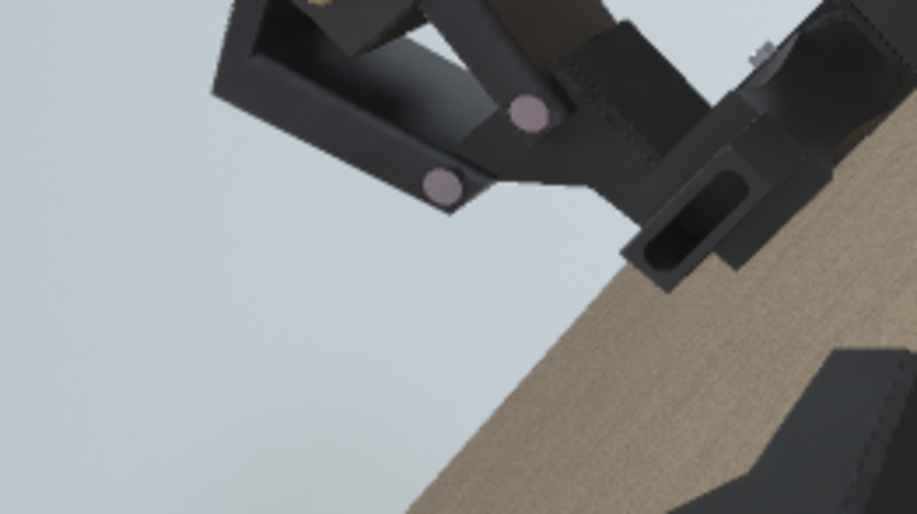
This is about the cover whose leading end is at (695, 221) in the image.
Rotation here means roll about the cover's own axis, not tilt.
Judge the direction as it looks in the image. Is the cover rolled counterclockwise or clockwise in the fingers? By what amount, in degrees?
5.1° counterclockwise

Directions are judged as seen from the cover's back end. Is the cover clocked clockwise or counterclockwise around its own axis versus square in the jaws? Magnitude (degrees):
5.1° clockwise
